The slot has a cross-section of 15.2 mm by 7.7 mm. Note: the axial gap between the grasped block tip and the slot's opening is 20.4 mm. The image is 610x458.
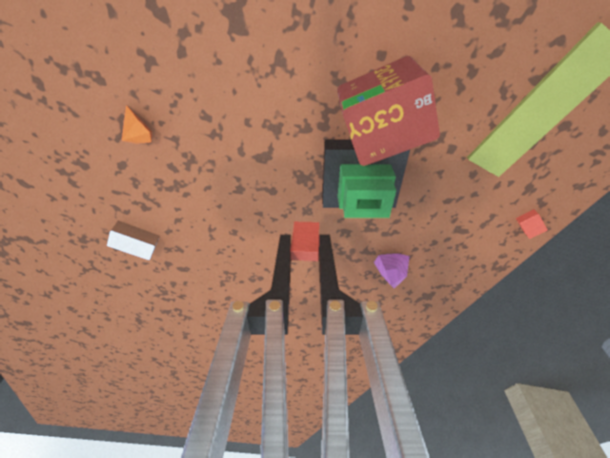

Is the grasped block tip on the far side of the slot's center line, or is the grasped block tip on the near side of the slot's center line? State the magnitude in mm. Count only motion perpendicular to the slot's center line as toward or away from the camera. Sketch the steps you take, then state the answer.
Tip at (306, 226), slot at (369, 205)
Gap along the axis ≈ 20.4 mm
Pushed straight in, it lands at (306, 204)
Its miss has a component of 9.1 px to the near side
Scale that way ≈ 1.26 px/mm
Offset = 9.1 / 1.26 = 7.2 mm
=> near side, 7.2 mm
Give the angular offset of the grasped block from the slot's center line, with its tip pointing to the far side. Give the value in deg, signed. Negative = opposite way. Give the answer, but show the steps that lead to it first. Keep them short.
Tip at (306, 226)
20 mm back along its center line: (304, 251)
If it were straight, that would be at (306, 251)
The difference has a component of 0.3 px to the near side
At about 1.34 px/mm, that's 0.3 / 1.34 = 0.2 mm
Its back end leans asin(0.2 / 20) = 1° that way, so its tip points to the far side
=> +1
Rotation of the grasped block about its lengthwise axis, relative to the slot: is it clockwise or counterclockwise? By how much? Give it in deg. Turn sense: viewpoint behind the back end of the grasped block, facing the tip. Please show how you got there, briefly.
Across its tip, its midline runs from (294, 225) to (319, 226)
Matched to the slot, that would run from (294, 225) to (319, 226)
So it's rolled about 0°
=> 0°
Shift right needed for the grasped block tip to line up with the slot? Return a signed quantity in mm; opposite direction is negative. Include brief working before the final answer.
Tip at (306, 226), slot at (369, 205)
Gap along the axis ≈ 20.4 mm
Pushed straight in, it lands at (306, 204)
Its miss has a component of 62.3 px left
Scale that way ≈ 1.6 px/mm
Offset = 62.3 / 1.6 = 38.9 mm
=> +38.9
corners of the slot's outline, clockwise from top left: (358, 200), (382, 200), (380, 210), (356, 210)
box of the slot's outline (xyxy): [356, 200, 382, 210]
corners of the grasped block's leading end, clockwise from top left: (294, 221), (319, 222), (318, 231), (294, 230)
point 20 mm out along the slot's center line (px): (374, 226)
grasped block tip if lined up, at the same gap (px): (374, 226)
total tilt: 3°
